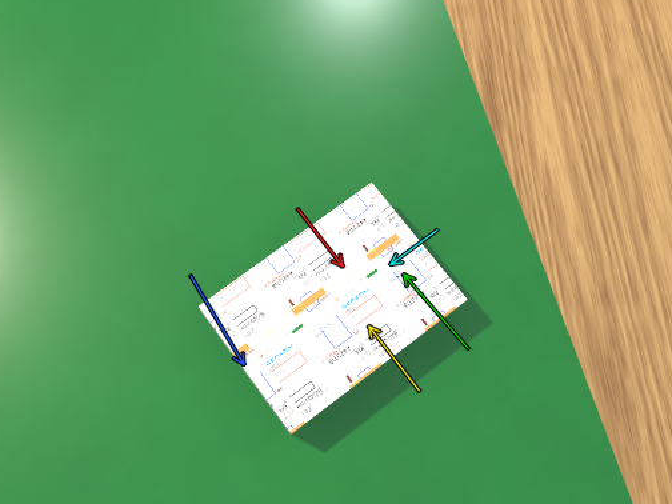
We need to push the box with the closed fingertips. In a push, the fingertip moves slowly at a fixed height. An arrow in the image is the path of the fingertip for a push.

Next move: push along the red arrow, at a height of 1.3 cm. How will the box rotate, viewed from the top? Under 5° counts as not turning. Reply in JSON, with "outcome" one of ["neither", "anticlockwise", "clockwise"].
{"outcome": "clockwise"}
